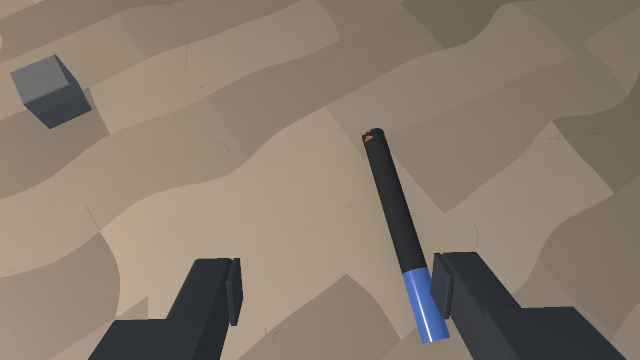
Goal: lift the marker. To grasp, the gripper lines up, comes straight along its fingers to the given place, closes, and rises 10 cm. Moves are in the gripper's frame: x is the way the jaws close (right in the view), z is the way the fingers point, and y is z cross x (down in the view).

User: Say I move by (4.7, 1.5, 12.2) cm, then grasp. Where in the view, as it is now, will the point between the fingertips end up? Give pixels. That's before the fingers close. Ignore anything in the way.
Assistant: (393, 189)

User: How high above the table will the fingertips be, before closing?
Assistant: 1.3 cm

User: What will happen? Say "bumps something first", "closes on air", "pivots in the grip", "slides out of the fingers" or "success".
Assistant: success

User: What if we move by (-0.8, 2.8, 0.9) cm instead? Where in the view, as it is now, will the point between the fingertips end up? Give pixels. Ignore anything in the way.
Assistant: (316, 324)

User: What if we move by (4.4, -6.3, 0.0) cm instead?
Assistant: (481, 92)

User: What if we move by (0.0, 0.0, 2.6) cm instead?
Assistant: (332, 240)

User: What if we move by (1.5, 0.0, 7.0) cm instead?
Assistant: (355, 199)
